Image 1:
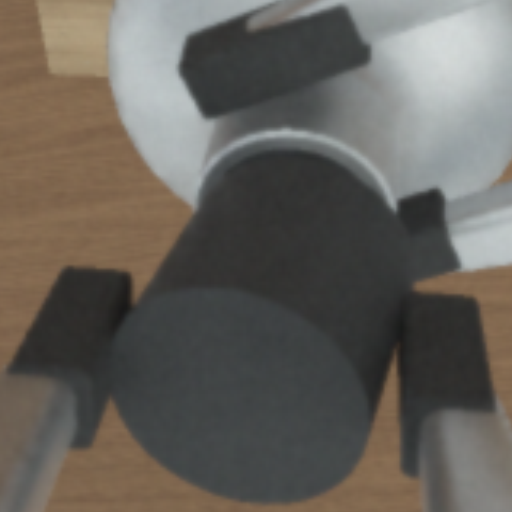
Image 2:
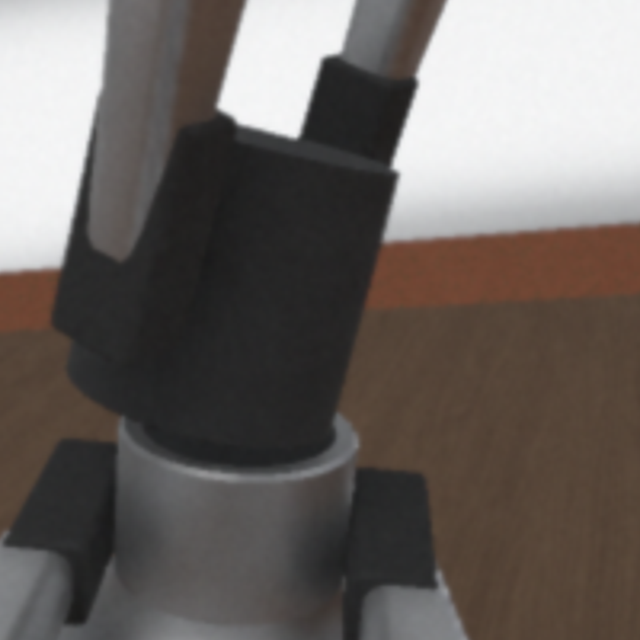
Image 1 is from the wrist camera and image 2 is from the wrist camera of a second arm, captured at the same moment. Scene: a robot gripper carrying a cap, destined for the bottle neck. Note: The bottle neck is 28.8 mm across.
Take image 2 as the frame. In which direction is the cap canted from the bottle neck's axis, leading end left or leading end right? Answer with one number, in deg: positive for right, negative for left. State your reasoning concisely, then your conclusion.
Leading end at [200, 396]
30 mm back along its center line: [260, 152]
If it were straight, that would be at [216, 147]
The difference has a component of 44.1 px right
At about 8.84 px/mm, that's 44.1 / 8.84 = 5.0 mm
Its tail end leans asin(5.0 / 30) = 10° that way, so its leading end points left
=> -10
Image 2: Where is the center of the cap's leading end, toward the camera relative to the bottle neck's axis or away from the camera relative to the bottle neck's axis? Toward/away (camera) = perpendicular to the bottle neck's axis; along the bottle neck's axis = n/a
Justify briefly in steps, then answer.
Image 2: leading end at [200, 396], bottle neck at [239, 425]
Image 1: leading end at [302, 258], bottle neck at [293, 217]
Let g be the gap along the axis, d the offset away from image 2's camera, and s the offset to the right in image 2
s ≈ -4.9 mm
In image 2 it looks 3.1 mm out along the axis: 0.92 g + 0.38 d + 0.01 s = 3.1
In image 1 it looks 2.3 mm across the axis (right is positive): -0.8 d - 0.6 s = 2.3
Solving: g = 3.1 mm, d = 0.8 mm
=> Away
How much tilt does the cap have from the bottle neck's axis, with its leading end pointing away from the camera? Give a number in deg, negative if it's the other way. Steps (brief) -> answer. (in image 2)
If it were straight, the cap would be seen about 69° from end-on
It's seen about 73° from end-on
Its tail end leans 73 - 69 = 4° away from the camera, so its leading end points toward the camera
=> -4
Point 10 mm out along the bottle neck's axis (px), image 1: [284, 263]
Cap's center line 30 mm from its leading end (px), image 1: [239, 392]
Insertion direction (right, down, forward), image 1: [0.13, -0.60, 0.79]
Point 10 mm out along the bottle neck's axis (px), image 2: [245, 347]
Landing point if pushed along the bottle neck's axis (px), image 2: [199, 420]
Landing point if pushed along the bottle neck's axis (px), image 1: [304, 244]
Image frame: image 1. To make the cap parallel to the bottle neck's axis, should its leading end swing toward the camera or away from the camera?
Toward
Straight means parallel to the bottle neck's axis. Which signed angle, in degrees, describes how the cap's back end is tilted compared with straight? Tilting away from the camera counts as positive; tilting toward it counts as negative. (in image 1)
-5°
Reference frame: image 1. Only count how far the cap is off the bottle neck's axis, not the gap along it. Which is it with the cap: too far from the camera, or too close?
Too far from the camera, 4.5 mm.
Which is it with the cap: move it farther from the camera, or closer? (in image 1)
Move it closer to the camera, 4.5 mm.
